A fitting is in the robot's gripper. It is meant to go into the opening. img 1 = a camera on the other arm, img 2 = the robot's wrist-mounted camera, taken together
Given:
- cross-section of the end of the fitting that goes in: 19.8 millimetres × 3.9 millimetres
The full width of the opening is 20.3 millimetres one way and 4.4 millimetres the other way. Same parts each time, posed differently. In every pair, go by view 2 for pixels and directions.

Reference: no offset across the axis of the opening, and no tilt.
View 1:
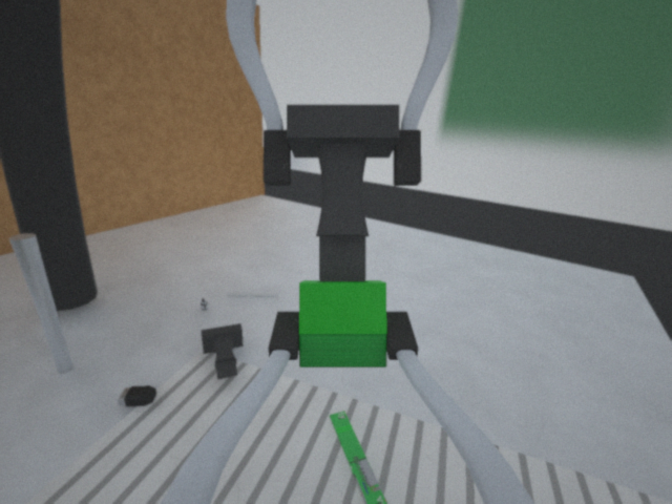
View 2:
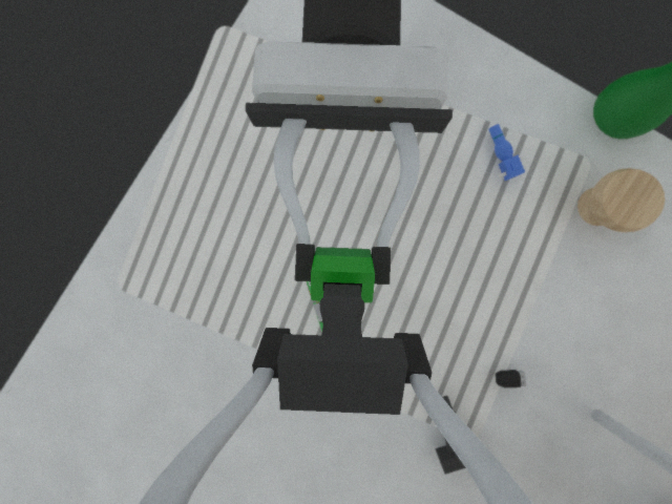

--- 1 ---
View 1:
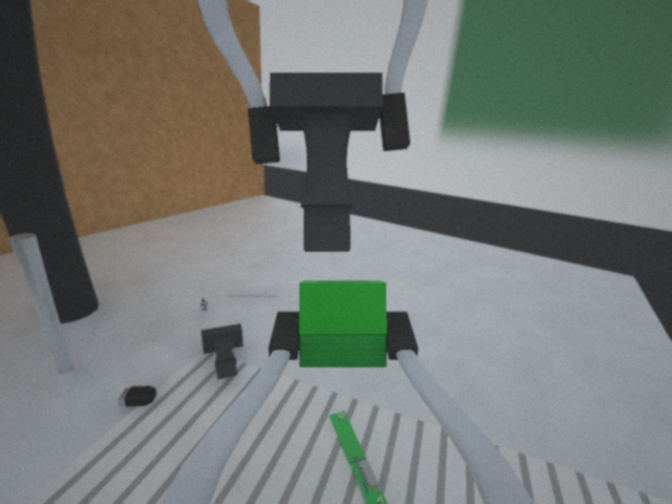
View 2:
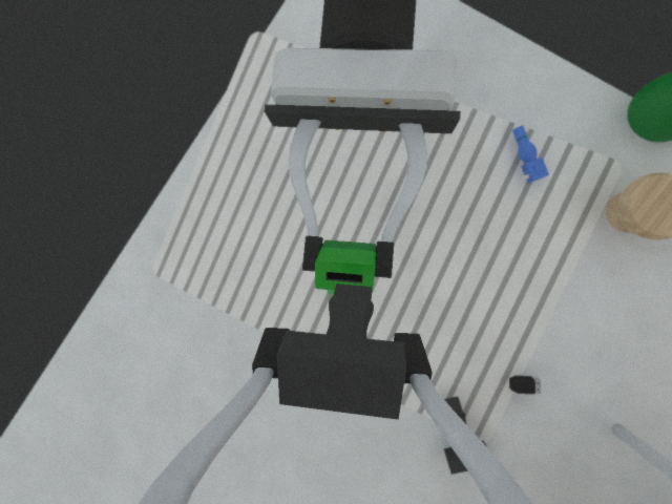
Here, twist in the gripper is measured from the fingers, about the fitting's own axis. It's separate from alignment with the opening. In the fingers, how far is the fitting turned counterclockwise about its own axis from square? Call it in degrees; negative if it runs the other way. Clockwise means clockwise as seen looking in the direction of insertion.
0
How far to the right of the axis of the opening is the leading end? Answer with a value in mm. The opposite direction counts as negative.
6.4
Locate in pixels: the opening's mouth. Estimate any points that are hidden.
(344, 277)
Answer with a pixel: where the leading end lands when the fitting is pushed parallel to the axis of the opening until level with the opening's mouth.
(355, 277)
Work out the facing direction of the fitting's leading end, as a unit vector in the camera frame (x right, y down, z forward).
[0.12, -0.40, 0.91]

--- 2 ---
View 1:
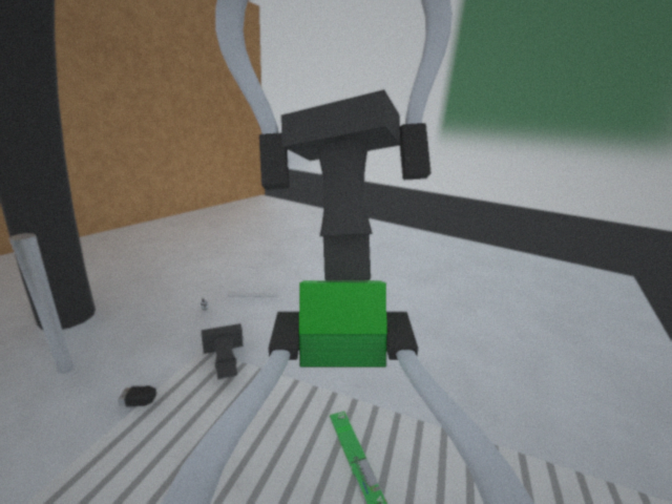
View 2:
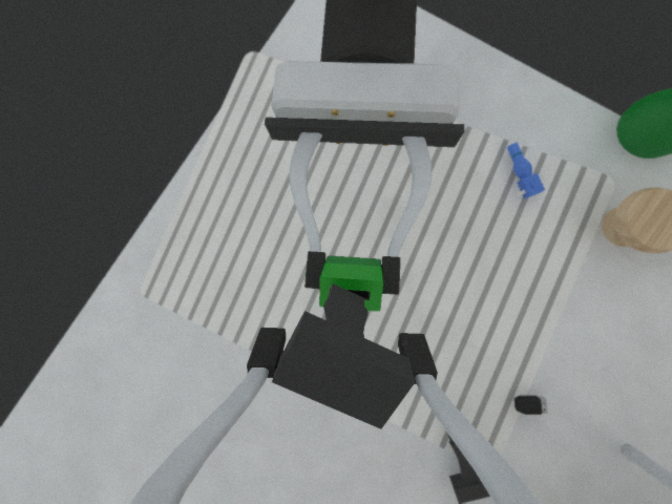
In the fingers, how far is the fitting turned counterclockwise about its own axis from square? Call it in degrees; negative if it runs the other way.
-24
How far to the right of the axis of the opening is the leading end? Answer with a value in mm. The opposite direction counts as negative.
-2.1
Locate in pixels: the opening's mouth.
(350, 294)
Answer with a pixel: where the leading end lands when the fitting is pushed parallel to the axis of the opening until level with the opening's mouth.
(346, 292)
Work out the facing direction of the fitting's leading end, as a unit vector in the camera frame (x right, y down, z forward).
[0.05, -0.33, 0.94]

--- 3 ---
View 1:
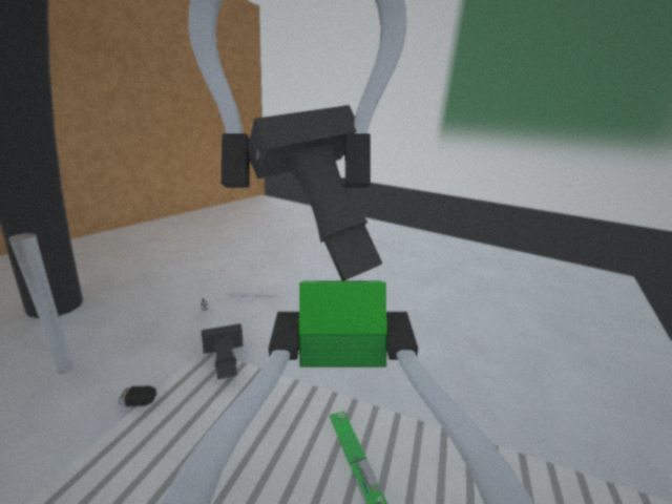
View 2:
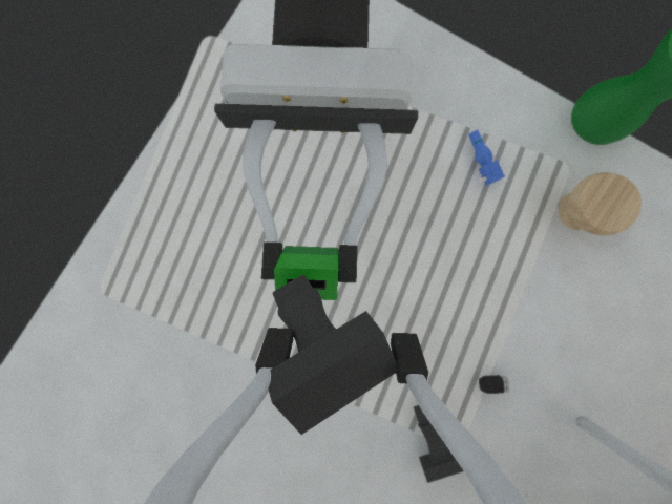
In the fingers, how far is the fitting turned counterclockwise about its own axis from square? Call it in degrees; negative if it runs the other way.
24
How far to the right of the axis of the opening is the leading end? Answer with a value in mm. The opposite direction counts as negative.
-8.7
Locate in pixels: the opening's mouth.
(306, 284)
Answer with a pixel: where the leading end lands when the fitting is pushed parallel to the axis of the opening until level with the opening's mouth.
(290, 282)
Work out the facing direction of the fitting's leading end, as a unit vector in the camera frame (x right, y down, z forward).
[-0.38, -0.43, 0.82]

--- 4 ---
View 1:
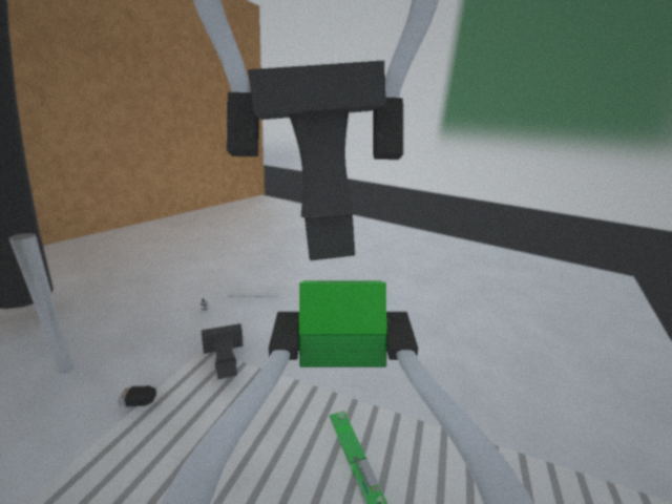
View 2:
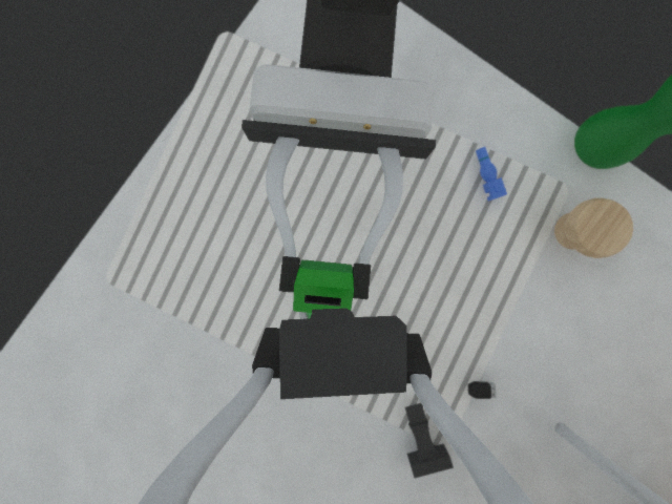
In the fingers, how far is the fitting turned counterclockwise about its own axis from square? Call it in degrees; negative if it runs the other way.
3
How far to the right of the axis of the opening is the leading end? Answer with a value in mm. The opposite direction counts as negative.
4.4
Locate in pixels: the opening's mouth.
(322, 300)
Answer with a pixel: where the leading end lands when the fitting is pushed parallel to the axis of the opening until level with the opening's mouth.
(330, 301)
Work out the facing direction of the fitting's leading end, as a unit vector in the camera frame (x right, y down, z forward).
[-0.09, -0.07, 0.99]
